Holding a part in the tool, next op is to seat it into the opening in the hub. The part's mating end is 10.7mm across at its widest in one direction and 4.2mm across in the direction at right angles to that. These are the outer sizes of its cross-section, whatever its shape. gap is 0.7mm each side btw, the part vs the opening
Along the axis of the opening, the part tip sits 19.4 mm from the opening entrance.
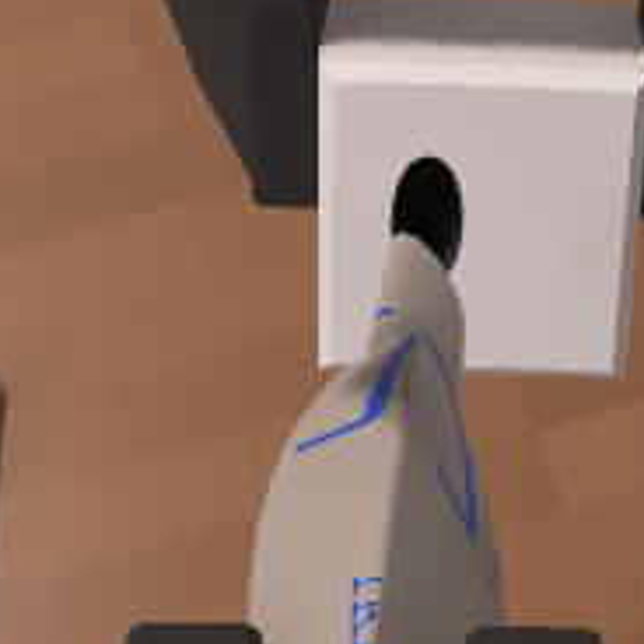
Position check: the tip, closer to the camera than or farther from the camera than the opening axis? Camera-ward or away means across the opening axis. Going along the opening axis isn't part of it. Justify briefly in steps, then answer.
Tip at [427, 292], opening at [427, 222]
Gap along the axis ≈ 19.4 mm
Pushed straight in, it lands at [429, 192]
Its miss has a component of 30.7 px closer to the camera
Scale that way ≈ 10.47 px/mm
Offset = 30.7 / 10.47 = 2.9 mm
Answer: closer
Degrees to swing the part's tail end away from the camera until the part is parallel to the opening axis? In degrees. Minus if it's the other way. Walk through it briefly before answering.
If it were straight, the part would be seen about 27° from end-on
It's seen about 19° from end-on
Its tail end leans 27 - 19 = 8° closer to the camera, so its tip points farther from the camera
Answer: 8
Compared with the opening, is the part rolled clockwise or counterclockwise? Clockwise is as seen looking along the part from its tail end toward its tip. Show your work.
Across its tip, its midline runs from [404, 301] to [451, 282]
Matched to the opening, that would run from [402, 290] to [453, 293]
So it's rolled about 27° counterclockwise
Answer: counterclockwise
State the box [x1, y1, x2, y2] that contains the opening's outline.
[394, 160, 459, 283]
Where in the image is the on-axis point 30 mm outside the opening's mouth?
[423, 392]
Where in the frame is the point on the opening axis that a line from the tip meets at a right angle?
[424, 325]
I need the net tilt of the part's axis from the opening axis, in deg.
8
